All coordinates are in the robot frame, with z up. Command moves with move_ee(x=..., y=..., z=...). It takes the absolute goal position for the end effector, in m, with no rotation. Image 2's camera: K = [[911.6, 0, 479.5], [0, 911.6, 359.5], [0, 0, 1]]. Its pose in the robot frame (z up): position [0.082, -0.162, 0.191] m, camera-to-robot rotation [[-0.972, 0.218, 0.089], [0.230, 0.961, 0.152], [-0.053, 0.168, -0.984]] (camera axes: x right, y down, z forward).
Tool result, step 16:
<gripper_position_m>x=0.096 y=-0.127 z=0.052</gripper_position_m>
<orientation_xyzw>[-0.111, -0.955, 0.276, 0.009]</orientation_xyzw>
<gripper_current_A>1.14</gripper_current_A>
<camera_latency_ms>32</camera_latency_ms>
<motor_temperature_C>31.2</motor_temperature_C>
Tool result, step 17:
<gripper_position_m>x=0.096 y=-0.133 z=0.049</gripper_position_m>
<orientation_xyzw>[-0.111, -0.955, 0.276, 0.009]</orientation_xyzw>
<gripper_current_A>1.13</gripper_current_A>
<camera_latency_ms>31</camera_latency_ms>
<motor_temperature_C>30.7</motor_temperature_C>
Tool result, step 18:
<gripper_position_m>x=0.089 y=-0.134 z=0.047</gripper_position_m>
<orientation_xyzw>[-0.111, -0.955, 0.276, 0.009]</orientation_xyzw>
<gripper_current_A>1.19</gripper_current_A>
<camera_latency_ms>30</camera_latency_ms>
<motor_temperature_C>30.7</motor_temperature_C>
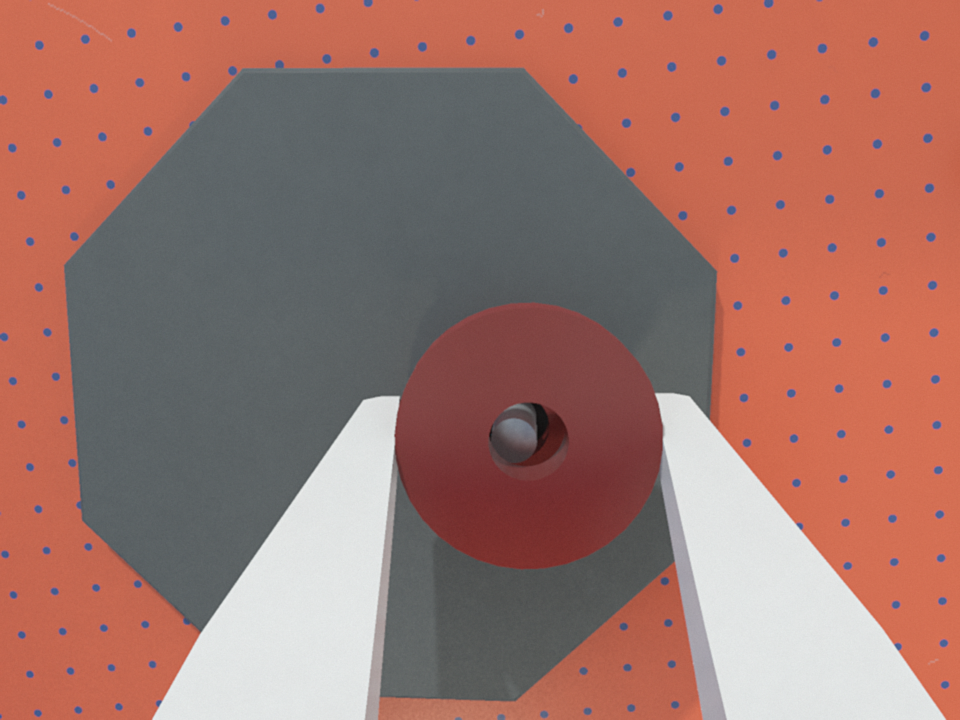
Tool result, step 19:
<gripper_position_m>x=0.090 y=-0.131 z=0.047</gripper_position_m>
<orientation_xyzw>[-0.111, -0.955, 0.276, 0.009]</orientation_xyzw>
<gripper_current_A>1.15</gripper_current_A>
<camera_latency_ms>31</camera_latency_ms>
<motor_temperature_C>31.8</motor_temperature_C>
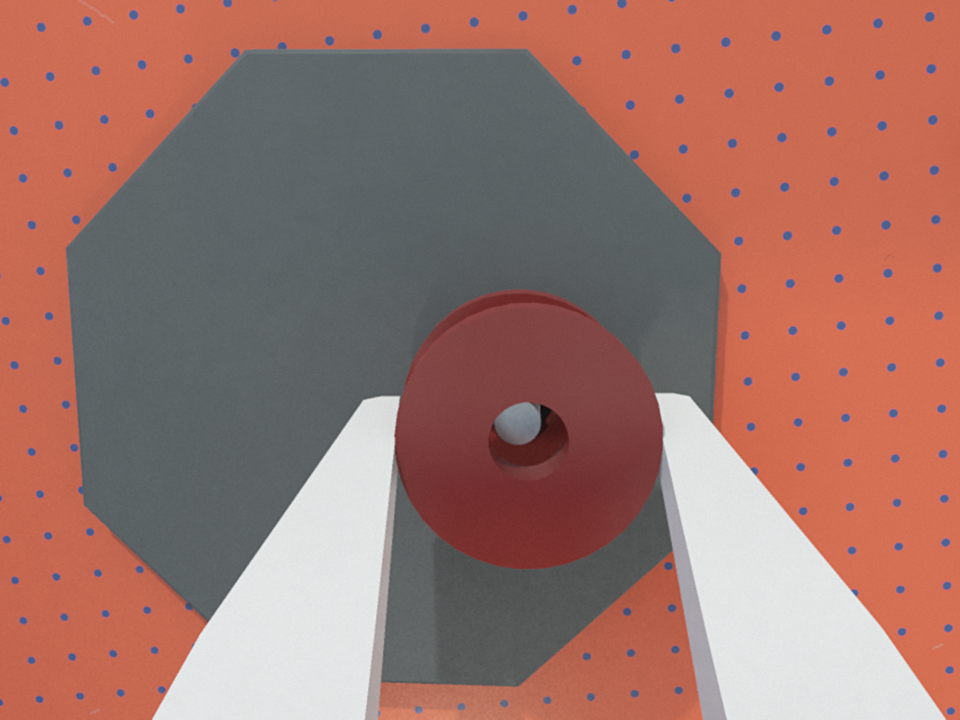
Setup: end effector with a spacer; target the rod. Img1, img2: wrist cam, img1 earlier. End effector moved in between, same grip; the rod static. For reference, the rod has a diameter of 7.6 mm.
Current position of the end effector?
x=0.090 y=-0.131 z=0.047
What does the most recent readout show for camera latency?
31 ms
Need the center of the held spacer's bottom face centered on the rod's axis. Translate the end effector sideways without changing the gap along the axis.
move_ee(x=0.091, y=-0.131, z=0.047)
